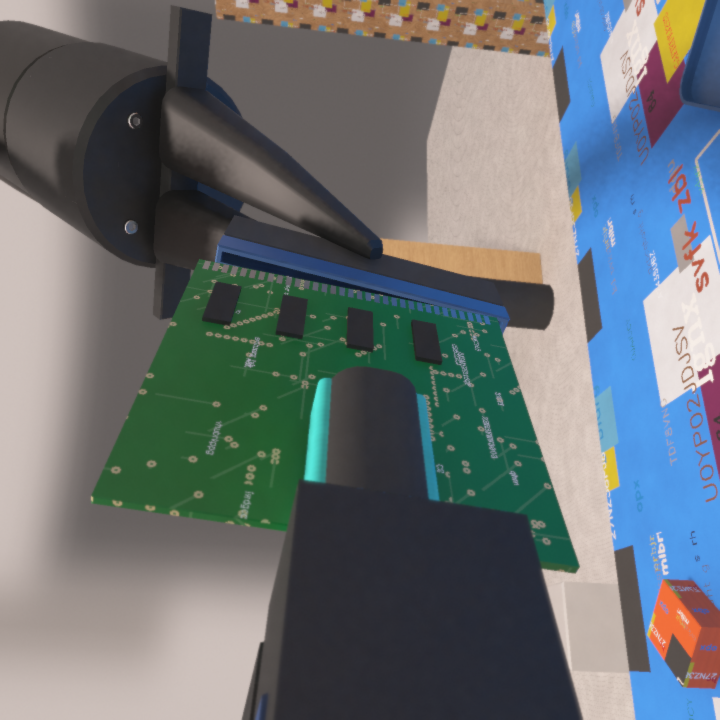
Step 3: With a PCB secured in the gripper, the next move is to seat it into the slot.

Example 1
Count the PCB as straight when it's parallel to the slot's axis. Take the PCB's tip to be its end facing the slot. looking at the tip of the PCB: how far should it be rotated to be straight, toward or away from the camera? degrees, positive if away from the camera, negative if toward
+6°
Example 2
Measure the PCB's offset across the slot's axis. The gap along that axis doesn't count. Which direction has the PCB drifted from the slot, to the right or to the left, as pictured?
It has drifted to the left.
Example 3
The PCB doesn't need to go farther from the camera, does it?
Yes, it does.
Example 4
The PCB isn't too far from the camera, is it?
No, it isn't.
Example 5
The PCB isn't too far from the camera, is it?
No, it isn't.
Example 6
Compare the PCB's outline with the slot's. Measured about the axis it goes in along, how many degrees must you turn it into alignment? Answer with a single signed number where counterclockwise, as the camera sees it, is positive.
-3 degrees
